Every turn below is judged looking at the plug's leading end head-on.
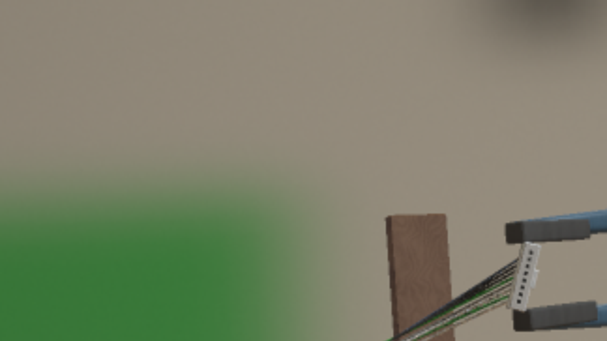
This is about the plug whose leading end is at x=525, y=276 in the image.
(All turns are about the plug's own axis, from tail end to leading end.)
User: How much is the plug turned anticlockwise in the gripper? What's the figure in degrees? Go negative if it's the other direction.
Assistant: -18.8
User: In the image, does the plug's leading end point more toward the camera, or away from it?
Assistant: Toward
